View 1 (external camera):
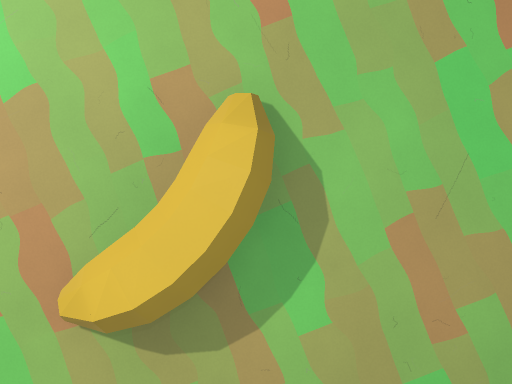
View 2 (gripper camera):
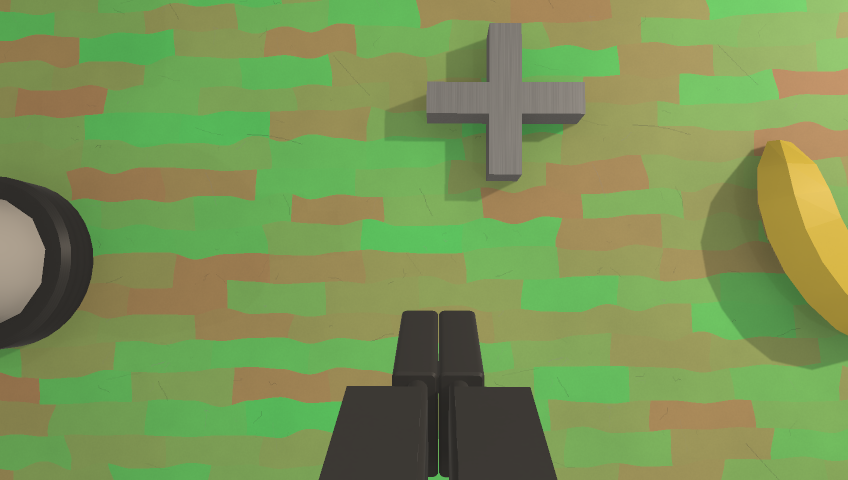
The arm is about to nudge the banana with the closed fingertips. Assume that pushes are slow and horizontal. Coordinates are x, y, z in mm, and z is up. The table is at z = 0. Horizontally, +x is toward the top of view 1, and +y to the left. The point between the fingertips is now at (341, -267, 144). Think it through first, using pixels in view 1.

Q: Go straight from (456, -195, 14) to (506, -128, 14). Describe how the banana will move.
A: Center of mass: (182, 226)
Path: (256, 353) to (84, 222)
Looking along the push, its line passes 21 mm left of the center of mass.
Pushing on the left turns it clockwise.
Answer: It slides, and turns clockwise by about 55° (seen from above).
